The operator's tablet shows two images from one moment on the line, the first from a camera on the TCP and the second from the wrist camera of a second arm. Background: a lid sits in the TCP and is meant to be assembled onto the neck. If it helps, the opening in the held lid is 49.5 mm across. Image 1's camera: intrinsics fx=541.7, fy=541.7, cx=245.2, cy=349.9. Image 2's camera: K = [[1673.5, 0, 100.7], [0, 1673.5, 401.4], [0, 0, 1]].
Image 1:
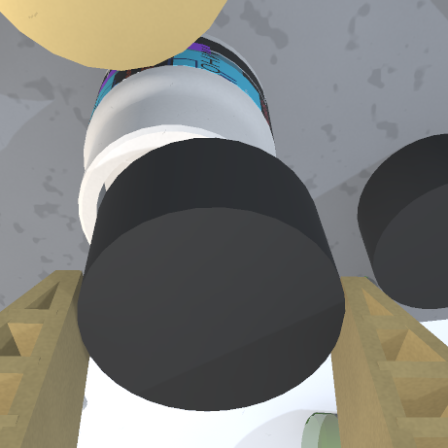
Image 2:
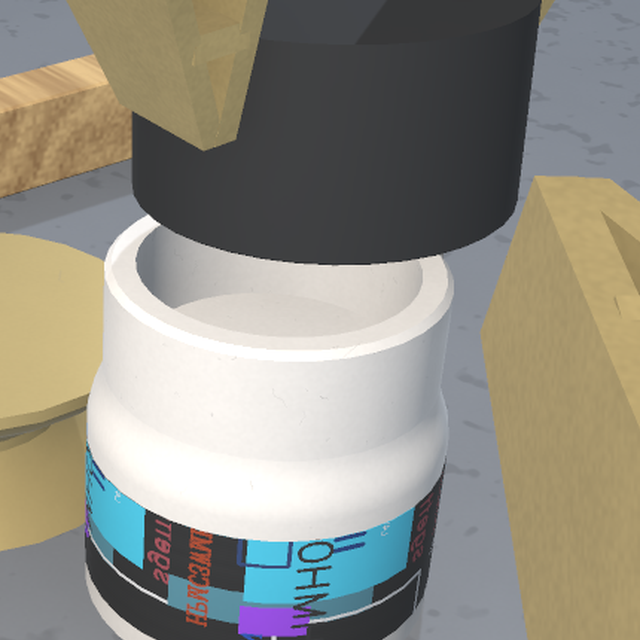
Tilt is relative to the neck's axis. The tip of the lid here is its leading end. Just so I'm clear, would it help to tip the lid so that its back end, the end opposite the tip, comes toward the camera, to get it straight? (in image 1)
No

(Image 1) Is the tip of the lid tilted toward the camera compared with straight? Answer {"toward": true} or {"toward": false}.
{"toward": false}

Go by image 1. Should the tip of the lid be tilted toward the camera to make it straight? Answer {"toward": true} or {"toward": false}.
{"toward": true}

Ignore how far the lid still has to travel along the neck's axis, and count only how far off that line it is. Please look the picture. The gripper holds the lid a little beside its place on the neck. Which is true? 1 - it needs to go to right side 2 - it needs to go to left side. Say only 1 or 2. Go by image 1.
2
